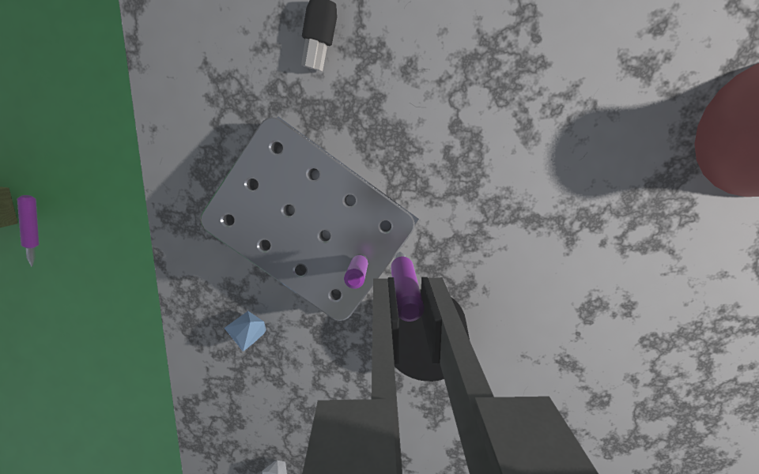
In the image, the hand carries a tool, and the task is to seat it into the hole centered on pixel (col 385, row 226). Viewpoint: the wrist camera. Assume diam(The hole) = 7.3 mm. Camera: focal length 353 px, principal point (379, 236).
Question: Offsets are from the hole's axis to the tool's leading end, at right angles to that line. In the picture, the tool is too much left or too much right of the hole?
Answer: Too much right
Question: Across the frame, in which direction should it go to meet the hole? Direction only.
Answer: left
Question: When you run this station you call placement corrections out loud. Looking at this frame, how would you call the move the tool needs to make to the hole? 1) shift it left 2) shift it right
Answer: 1
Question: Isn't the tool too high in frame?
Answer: No
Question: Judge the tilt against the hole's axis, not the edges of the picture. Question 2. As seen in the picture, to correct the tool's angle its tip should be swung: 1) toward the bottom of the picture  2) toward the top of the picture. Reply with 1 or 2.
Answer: 1
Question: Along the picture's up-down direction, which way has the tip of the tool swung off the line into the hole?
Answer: Upward
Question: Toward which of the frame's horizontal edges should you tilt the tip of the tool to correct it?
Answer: Toward the bottom edge
